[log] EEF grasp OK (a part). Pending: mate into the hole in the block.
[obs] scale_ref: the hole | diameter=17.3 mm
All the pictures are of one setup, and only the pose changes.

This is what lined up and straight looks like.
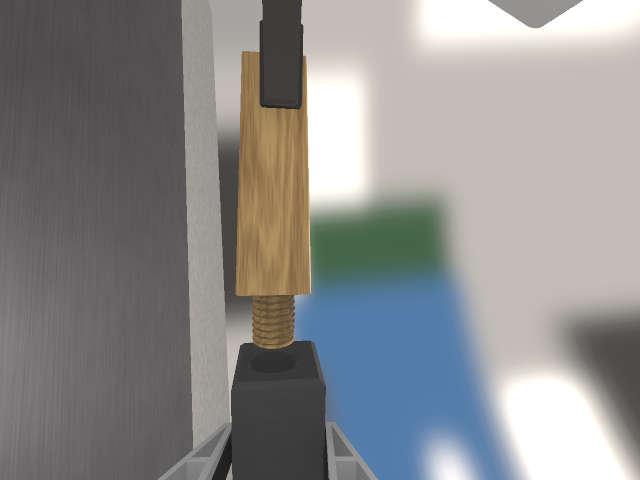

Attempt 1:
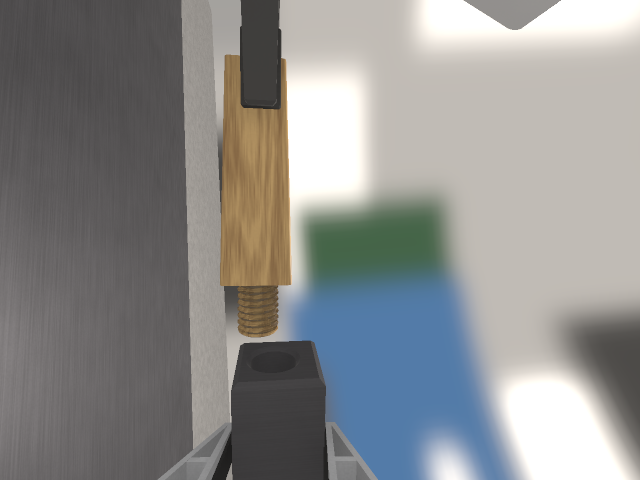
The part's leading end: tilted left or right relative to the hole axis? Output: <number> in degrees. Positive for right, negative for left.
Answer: 0
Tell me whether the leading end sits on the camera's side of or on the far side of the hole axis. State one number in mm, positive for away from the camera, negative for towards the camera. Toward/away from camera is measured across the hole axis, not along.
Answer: 7.5
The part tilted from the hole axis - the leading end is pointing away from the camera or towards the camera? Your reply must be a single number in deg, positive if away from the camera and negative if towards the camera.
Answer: 0
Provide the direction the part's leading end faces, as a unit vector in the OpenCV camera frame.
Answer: [-0.02, 0.99, 0.15]
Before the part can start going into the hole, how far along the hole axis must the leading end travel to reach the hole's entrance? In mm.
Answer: 8.6 mm

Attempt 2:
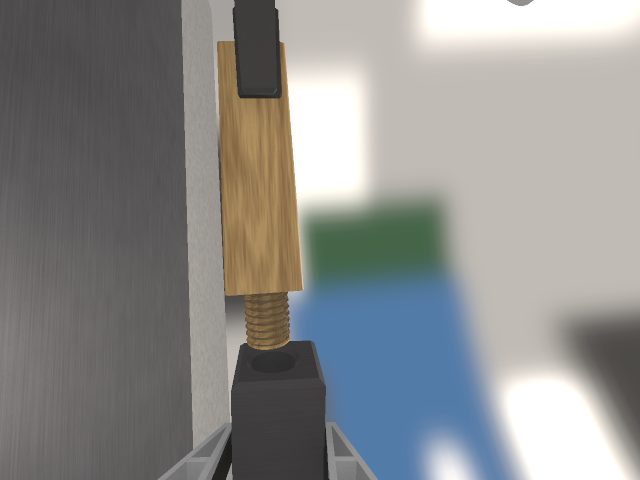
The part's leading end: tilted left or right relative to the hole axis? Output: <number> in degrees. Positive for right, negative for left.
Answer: 3
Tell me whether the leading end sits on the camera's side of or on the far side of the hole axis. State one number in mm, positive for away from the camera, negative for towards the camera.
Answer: -4.3
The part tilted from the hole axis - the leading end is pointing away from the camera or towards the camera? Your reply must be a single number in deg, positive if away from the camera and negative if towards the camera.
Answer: -1
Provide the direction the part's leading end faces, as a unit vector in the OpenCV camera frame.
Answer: [0.03, 0.99, 0.14]
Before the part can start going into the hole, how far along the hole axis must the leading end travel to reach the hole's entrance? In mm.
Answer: 9.3 mm

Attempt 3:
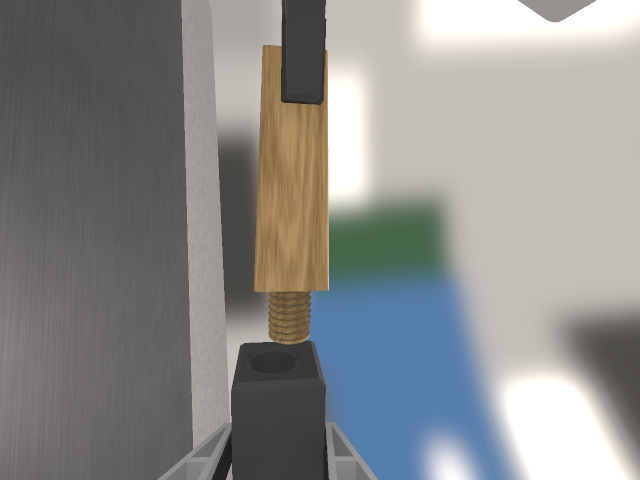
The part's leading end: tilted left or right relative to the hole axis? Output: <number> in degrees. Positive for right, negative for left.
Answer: 0
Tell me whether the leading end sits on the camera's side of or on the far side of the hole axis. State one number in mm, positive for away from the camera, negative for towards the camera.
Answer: 0.2
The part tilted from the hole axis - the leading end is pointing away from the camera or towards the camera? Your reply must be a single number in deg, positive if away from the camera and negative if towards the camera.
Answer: 1
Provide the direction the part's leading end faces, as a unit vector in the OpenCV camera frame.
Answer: [-0.03, 0.98, 0.17]
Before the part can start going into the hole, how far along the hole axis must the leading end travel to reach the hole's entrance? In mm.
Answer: 9.1 mm

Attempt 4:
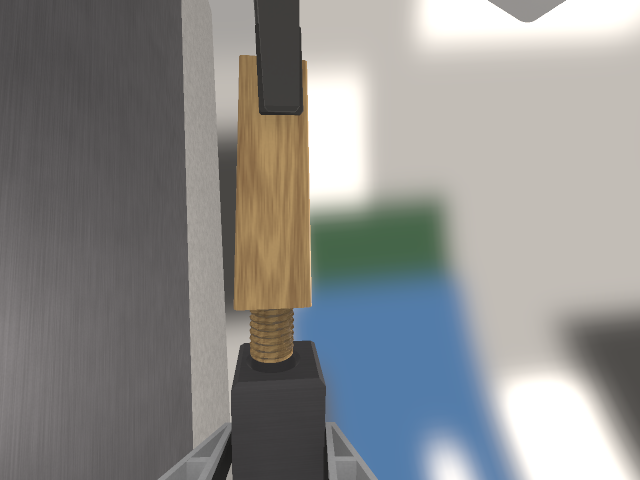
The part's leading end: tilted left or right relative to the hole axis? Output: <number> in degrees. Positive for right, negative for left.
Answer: 0
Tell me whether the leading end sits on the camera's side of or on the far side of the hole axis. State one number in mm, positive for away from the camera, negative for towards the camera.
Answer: -4.3
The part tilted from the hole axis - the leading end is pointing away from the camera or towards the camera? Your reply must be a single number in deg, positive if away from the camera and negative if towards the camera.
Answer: 1
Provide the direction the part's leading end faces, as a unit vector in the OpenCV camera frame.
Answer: [-0.02, 0.99, 0.16]
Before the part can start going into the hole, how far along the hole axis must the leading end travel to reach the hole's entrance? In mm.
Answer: 4.5 mm

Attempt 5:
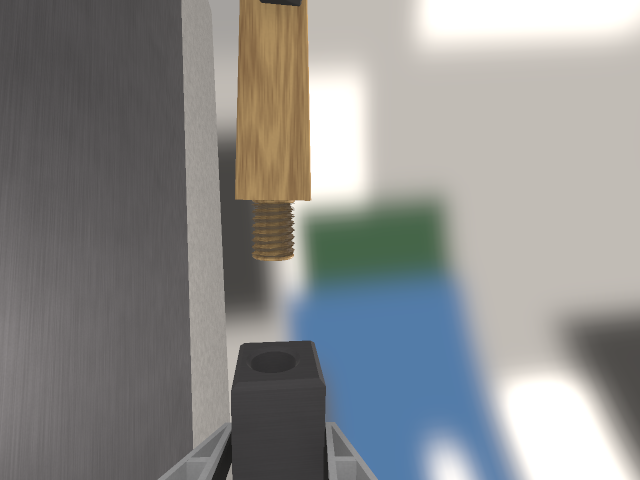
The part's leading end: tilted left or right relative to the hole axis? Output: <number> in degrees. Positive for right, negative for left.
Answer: 0
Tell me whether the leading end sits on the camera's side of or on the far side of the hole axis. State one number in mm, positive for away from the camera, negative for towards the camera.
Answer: 3.4
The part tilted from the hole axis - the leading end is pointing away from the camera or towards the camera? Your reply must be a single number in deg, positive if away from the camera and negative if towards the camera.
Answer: 0
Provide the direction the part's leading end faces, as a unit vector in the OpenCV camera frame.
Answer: [-0.02, 0.99, 0.15]
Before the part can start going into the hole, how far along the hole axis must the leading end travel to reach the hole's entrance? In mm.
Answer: 38.5 mm

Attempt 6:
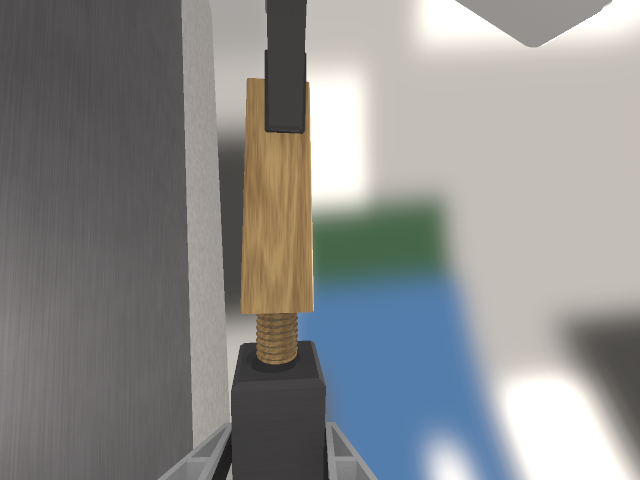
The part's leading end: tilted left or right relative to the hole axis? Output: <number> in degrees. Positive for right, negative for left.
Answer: 0
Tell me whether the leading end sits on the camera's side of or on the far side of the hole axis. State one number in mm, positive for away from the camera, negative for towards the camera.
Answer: 2.0
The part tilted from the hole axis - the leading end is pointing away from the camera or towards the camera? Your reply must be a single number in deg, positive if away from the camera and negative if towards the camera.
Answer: 0
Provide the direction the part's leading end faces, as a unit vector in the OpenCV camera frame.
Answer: [-0.02, 0.99, 0.15]
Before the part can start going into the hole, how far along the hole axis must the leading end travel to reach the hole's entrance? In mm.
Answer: 0.4 mm

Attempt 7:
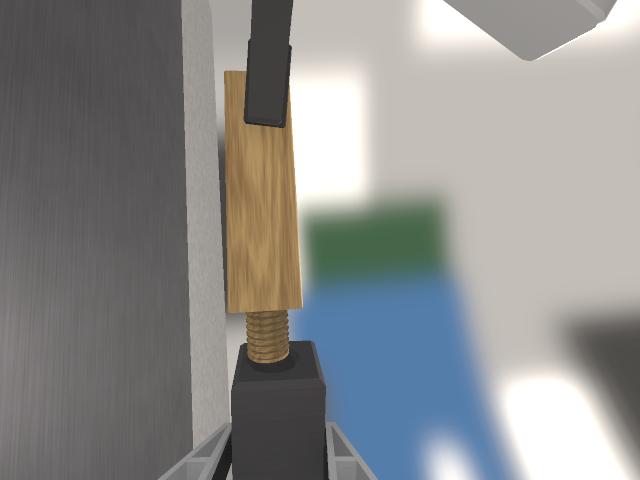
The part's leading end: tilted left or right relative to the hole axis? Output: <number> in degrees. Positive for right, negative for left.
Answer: 2
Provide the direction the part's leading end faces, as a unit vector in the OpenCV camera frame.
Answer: [0.01, 0.99, 0.15]
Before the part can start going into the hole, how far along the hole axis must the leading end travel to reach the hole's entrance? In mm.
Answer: 2.0 mm
